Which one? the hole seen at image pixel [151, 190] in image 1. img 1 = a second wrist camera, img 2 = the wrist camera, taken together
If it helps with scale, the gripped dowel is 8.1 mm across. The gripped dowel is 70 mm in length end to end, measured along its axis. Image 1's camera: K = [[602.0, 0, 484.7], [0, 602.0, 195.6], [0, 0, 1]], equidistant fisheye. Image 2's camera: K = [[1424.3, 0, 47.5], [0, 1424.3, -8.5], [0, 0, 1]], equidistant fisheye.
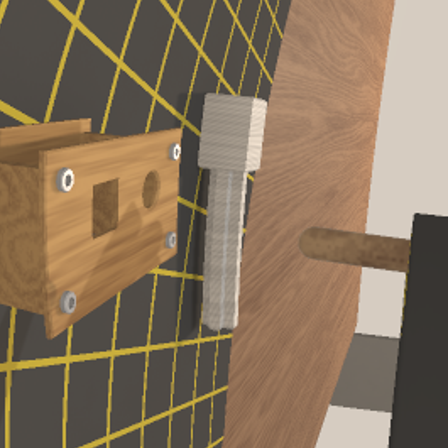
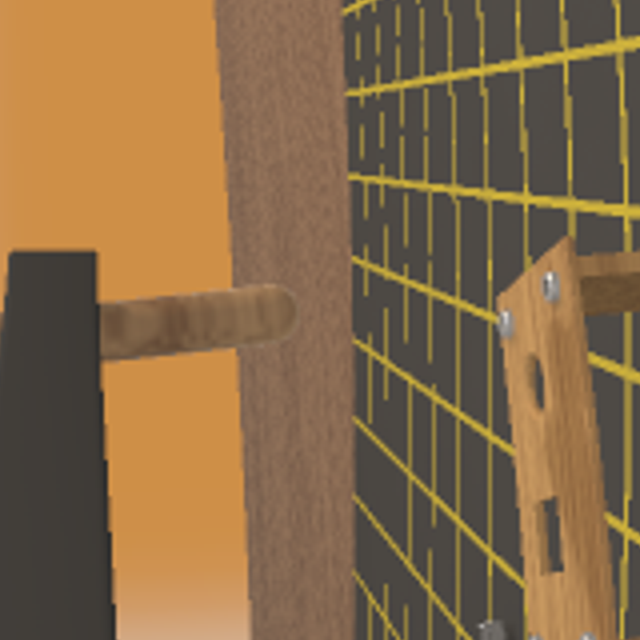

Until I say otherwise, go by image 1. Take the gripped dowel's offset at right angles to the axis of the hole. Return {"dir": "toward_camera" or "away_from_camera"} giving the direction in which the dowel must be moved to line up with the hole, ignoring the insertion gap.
{"dir": "toward_camera"}

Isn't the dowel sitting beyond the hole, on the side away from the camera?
Yes

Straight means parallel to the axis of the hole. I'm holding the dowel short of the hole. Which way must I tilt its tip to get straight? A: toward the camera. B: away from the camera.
A

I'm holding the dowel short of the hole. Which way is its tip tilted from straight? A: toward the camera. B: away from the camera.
B

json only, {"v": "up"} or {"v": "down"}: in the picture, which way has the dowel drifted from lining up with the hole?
{"v": "down"}

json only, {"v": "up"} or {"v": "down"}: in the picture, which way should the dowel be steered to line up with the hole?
{"v": "up"}
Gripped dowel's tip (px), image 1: (299, 240)
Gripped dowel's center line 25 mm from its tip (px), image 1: (398, 254)
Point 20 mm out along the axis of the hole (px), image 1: (228, 201)
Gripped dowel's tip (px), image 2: (299, 310)
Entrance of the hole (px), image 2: (533, 385)
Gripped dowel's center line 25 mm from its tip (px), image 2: (115, 331)
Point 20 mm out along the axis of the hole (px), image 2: (400, 397)
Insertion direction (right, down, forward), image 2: [1.00, -0.03, -0.01]
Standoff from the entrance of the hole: 35 mm
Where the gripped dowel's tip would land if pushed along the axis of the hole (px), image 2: (545, 293)
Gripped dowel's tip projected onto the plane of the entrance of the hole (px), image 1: (169, 222)
